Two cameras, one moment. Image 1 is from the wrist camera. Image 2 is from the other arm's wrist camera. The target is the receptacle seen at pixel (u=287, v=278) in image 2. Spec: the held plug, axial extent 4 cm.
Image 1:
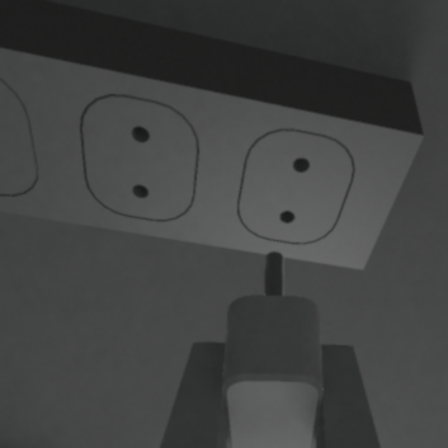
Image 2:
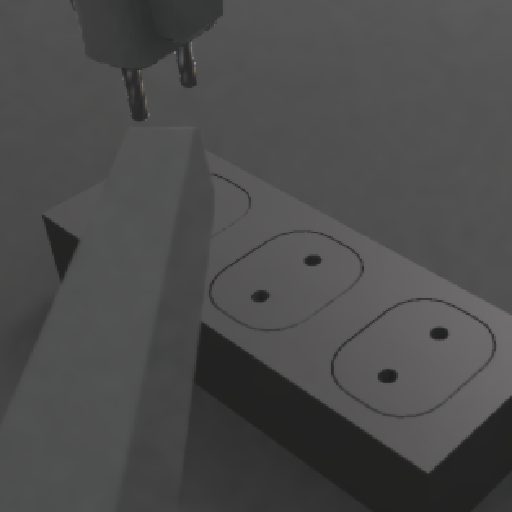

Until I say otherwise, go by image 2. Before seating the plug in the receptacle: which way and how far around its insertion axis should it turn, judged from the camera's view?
clockwise 10°
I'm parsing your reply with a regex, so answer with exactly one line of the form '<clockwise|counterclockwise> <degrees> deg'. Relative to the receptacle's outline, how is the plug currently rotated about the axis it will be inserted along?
counterclockwise 10 deg
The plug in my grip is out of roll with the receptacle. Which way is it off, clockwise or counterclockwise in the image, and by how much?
Counterclockwise, by 10°.
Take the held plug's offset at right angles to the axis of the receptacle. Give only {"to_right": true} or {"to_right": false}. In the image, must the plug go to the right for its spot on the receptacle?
{"to_right": true}
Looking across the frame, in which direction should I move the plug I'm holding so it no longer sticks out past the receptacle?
To the right.
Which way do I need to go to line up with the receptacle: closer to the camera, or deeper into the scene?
Closer to the camera.
